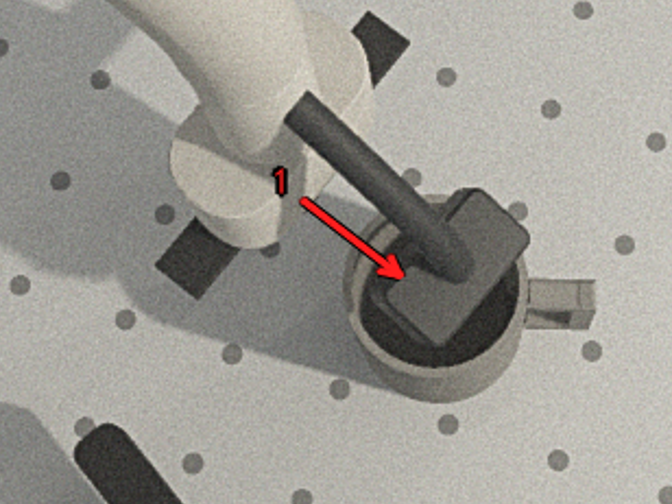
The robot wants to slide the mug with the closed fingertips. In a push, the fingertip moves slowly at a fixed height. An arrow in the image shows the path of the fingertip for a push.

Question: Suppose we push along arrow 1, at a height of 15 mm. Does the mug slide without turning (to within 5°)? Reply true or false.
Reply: true
